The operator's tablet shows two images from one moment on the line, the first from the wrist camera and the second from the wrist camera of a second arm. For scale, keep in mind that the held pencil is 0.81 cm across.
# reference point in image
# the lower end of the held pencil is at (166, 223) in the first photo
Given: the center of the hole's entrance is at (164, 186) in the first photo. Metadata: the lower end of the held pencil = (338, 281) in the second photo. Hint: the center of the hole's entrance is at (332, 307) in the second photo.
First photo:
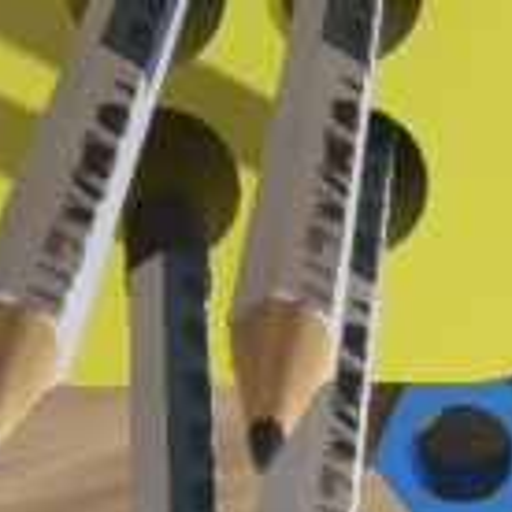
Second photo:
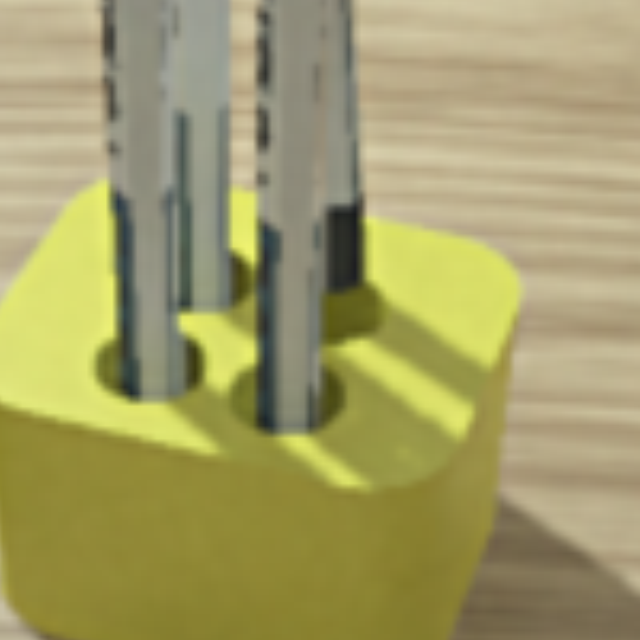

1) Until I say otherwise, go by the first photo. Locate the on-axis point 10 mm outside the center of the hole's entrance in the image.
(152, 225)
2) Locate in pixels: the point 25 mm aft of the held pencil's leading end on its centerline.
(170, 351)
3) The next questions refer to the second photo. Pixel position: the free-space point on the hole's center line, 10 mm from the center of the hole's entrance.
(334, 248)
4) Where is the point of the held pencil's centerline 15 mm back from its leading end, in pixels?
(332, 183)
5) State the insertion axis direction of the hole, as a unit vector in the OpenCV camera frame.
[-0.07, 0.59, 0.81]
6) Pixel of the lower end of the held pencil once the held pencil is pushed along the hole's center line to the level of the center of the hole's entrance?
(337, 294)
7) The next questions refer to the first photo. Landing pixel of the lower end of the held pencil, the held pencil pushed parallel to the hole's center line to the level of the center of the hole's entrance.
(168, 214)
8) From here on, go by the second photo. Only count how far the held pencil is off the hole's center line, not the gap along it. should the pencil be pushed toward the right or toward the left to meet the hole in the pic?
toward the left
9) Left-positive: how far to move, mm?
0.6 mm
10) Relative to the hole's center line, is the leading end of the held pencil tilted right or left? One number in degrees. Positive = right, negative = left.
5
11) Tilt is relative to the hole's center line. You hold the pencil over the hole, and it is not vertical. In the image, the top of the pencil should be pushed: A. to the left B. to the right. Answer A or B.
B
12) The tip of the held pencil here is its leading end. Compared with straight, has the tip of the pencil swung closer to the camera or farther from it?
closer
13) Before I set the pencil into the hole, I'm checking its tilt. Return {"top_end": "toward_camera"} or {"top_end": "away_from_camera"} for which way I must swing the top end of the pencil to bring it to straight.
{"top_end": "toward_camera"}
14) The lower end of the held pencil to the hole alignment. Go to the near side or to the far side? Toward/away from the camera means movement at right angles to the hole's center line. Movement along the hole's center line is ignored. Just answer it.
Near side
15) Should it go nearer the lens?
Yes
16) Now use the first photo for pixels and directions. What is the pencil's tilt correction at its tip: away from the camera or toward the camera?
The tip needs 2° away from the camera.
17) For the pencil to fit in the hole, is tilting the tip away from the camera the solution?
Yes
